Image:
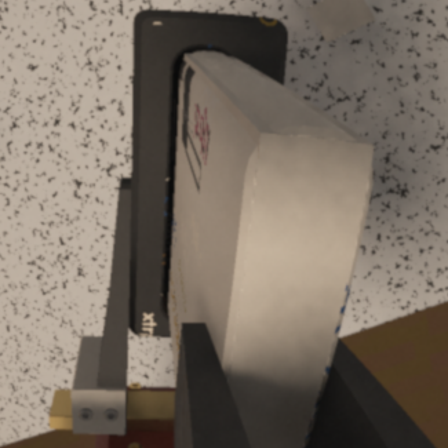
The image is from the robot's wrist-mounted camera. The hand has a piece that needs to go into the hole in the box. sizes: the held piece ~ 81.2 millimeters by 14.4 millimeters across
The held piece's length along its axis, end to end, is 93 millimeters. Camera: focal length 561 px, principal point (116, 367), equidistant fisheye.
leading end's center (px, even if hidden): (200, 197)
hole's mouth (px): (197, 196)
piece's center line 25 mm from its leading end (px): (211, 232)
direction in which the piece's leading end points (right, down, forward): [0.03, -0.60, 0.80]
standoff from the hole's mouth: 0.3 mm
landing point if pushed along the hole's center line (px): (200, 197)
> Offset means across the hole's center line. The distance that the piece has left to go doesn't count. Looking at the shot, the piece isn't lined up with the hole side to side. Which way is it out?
Right
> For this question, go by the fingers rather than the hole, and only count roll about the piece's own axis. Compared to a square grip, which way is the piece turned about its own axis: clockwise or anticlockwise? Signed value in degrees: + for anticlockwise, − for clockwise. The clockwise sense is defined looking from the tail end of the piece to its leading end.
0
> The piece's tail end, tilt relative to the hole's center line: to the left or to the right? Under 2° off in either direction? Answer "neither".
neither
